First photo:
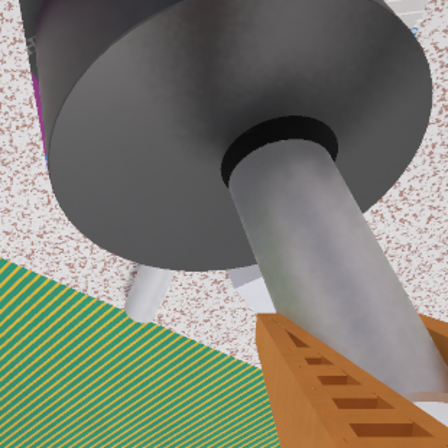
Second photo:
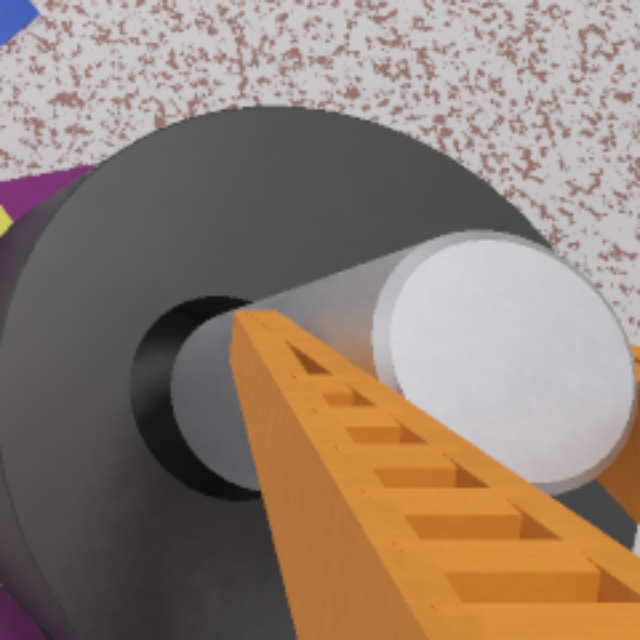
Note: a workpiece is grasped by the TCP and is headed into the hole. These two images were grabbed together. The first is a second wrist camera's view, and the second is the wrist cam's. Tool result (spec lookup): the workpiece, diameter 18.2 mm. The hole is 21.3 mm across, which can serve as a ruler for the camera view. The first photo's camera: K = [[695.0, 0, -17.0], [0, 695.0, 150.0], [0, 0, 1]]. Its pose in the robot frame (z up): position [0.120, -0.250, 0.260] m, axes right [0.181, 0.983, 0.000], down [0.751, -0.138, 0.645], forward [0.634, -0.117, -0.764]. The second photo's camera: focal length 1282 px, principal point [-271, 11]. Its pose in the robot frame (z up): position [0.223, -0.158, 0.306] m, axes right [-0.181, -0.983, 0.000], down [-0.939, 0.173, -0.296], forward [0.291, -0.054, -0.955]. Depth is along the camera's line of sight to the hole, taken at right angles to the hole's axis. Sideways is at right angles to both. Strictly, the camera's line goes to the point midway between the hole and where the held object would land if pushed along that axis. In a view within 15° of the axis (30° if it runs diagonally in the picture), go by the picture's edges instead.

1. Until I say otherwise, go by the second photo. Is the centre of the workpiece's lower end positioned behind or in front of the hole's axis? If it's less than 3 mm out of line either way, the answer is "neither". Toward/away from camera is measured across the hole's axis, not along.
neither
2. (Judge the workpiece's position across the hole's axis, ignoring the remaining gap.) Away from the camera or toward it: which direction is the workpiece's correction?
Toward the camera.
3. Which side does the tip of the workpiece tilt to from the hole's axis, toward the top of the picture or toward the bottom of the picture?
Down
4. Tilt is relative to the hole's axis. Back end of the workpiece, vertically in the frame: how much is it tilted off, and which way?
3°, up
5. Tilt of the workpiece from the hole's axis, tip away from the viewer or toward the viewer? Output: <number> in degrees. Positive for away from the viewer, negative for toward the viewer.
1
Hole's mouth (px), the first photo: [278, 160]
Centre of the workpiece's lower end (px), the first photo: [278, 172]
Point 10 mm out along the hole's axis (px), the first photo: [297, 197]
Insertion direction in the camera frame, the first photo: [0.00, -0.65, 0.76]
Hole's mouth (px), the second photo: [228, 396]
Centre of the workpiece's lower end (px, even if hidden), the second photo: [255, 399]
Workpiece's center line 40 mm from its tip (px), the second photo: [449, 367]
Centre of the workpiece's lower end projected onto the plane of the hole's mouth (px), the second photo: [241, 399]
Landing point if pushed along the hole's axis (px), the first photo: [271, 159]
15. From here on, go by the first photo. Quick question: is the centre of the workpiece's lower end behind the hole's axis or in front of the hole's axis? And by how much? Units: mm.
In front, 1 mm
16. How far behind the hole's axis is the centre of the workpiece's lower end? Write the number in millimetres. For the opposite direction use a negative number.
-1
